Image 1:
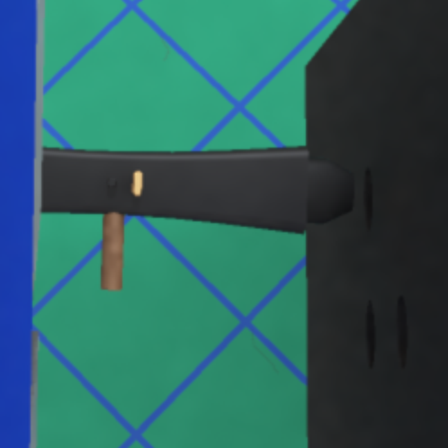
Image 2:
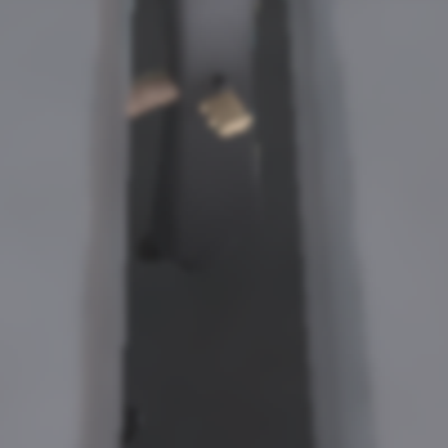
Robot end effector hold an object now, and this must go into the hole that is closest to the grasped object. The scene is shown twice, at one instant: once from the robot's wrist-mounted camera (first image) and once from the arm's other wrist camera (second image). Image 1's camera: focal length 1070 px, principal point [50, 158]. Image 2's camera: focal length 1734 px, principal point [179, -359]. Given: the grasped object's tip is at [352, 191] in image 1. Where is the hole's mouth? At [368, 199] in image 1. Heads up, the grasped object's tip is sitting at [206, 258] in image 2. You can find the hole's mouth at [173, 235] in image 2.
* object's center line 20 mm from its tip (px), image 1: [158, 184]
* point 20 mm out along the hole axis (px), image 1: [182, 192]
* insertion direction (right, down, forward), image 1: [1.00, 0.04, -0.02]
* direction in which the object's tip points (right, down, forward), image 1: [1.00, 0.04, -0.04]
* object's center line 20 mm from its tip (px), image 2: [207, 104]
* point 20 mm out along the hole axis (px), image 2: [172, 88]
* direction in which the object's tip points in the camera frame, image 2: [0.01, 0.78, 0.62]
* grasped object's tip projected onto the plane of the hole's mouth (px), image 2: [206, 278]
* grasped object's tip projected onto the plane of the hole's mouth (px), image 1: [380, 192]
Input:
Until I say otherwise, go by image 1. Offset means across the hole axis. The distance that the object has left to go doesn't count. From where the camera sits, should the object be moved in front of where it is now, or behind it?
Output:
behind
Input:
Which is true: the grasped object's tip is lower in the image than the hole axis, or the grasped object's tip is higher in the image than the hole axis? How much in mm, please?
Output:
0.7 mm higher
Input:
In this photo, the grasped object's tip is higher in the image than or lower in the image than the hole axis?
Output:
higher
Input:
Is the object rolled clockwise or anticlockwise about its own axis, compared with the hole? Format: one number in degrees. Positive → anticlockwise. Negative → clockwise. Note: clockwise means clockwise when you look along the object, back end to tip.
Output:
-9
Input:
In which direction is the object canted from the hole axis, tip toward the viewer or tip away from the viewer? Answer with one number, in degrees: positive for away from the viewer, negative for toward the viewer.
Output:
-1
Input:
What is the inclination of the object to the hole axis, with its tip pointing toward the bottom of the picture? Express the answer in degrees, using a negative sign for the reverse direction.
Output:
0
